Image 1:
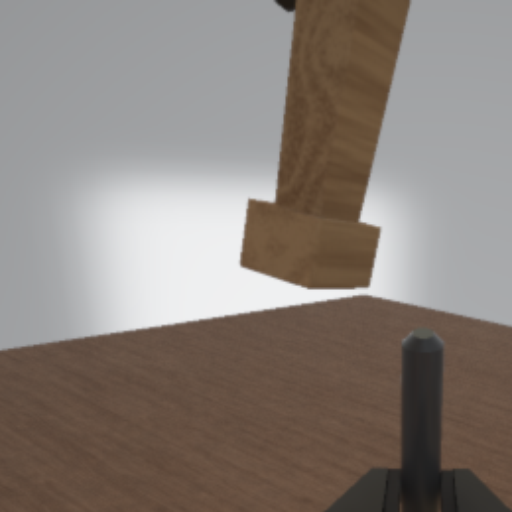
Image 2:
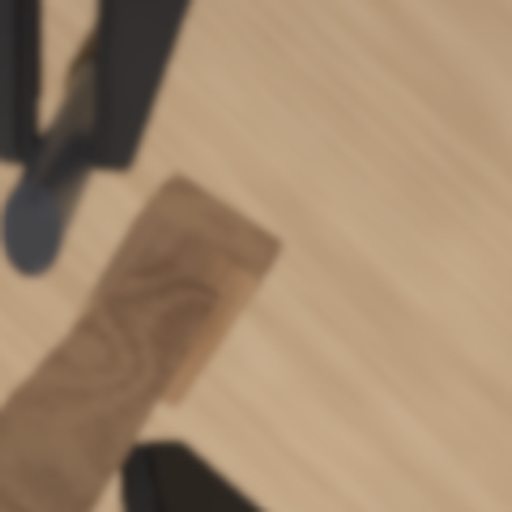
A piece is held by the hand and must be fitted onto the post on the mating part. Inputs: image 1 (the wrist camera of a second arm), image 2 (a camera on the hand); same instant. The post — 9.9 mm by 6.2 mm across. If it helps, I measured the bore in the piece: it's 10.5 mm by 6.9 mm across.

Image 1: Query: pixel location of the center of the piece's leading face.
x=307, y=278
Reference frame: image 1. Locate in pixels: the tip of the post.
x=423, y=332
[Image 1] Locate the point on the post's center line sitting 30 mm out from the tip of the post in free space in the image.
x=426, y=96
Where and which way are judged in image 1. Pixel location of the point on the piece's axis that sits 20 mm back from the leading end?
x=333, y=121
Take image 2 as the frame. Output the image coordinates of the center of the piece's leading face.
x=189, y=270
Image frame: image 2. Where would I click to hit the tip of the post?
x=28, y=236
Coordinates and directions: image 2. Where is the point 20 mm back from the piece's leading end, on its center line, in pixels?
x=115, y=371
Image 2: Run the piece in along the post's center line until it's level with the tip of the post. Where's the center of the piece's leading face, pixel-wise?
x=196, y=240
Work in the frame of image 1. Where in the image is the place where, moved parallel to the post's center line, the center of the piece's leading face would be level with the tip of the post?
x=309, y=332
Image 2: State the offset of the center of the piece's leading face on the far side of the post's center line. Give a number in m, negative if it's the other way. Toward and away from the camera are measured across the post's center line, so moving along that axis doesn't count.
-0.0054
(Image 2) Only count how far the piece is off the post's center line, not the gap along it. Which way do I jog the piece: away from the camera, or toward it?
away
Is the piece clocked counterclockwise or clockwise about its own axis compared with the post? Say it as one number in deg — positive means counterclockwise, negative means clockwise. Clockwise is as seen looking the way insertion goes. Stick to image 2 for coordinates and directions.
-27
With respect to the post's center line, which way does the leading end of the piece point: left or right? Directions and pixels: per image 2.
right
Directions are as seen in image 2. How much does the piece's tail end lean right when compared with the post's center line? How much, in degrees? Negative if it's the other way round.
-11
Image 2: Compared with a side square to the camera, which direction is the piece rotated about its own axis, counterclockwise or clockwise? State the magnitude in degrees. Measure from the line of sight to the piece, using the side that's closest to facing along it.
3 degrees counterclockwise
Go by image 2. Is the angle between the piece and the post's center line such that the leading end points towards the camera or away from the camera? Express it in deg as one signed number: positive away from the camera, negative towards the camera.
-6
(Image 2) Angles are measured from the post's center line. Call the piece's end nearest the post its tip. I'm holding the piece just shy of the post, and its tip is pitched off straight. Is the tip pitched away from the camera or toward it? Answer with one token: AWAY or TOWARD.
TOWARD
